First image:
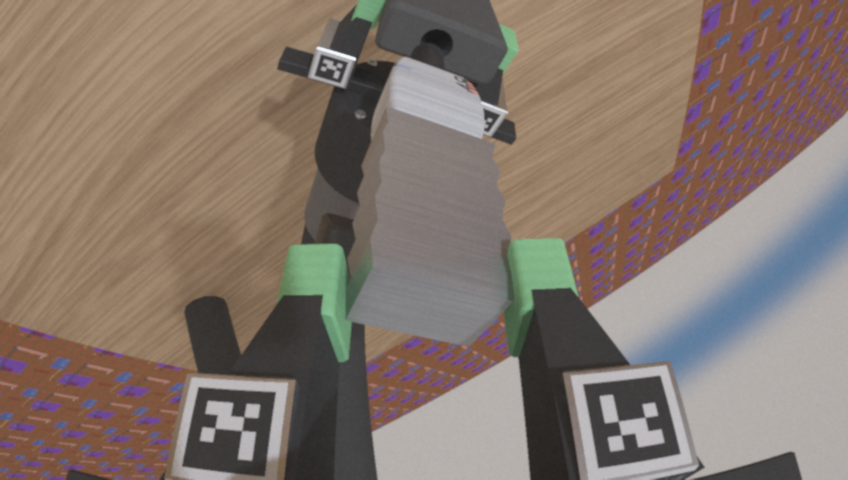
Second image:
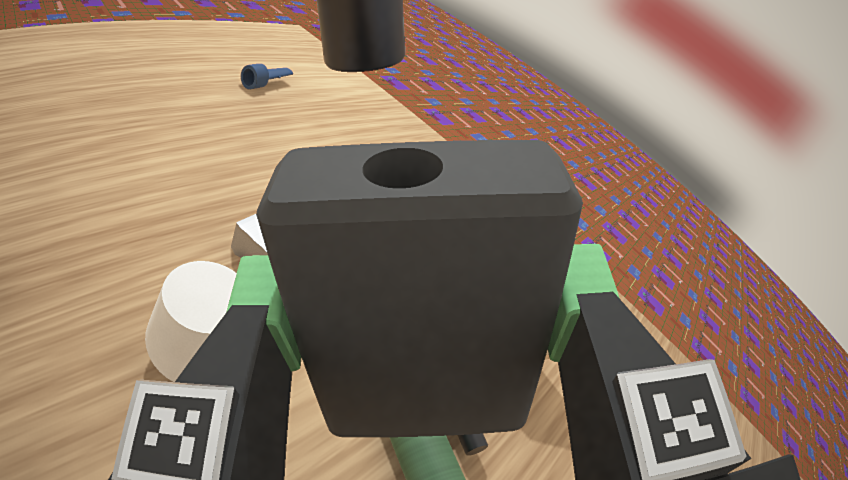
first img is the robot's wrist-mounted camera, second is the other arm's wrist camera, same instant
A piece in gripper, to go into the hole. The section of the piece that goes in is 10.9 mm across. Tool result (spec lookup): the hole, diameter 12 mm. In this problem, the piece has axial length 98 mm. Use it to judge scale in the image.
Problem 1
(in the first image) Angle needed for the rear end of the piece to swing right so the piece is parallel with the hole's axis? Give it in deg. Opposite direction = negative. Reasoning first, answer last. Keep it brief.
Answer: Tip at (427, 57)
50 mm back along its center line: (427, 146)
If it were straight, that would be at (429, 146)
The difference has a component of 2.3 px left
At about 4.1 px/mm, that's 2.3 / 4.1 = 0.6 mm
Its rear end leans asin(0.6 / 50) = 1° that way, so its tip points right
Final answer: 1
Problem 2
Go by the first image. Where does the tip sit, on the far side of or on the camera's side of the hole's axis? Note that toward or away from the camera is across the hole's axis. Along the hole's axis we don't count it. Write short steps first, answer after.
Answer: The first image: tip at (427, 57), hole at (436, 44)
The second image: tip at (365, 59), hole at (402, 166)
Let g be the gap along the axis, d the offset away from the first image's camera, and s the offset to the right in the first image
s ≈ -3.5 mm
In the first image it looks 4.2 mm out along the axis: 0.41 g + 0.91 d + 0.02 s = 4.2
In the second image it looks 14.8 mm out along the axis: 0.87 g - 0.46 d + 0.2 s = 14.8
Solving: g = 16.4 mm, d = -2.7 mm
Final answer: Camera's side
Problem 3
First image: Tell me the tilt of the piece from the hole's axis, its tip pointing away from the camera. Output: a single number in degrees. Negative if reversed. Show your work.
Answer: If it were straight, the piece would be seen about 26° from end-on
It's seen about 26° from end-on
Its rear end leans 26 - 26 = 0°
Final answer: 0
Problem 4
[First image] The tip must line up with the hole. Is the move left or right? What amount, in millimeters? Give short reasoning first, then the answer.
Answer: Tip at (427, 57), hole at (436, 44)
Gap along the axis ≈ 16.4 mm
Pushed straight in, it lands at (426, 37)
Its miss has a component of 9.7 px left
Scale that way ≈ 2.79 px/mm
Offset = 9.7 / 2.79 = 3.5 mm
Final answer: 3.5 mm right
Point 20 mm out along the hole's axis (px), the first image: (438, 68)
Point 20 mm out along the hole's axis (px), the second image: (395, 34)
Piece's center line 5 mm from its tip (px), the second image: (361, 24)
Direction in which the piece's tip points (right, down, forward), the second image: [0.03, 0.77, 0.63]
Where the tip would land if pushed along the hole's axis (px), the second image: (374, 164)
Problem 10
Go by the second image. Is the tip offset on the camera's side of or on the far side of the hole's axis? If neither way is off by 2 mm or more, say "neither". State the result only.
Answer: neither
